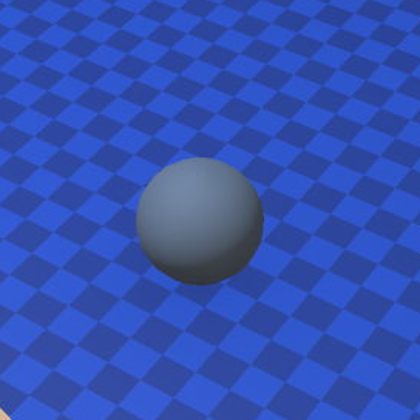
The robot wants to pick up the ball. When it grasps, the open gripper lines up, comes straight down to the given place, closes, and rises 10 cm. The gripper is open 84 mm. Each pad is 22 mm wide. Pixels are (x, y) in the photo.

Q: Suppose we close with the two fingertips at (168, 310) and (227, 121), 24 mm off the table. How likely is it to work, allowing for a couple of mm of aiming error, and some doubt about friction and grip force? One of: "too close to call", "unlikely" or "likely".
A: too close to call
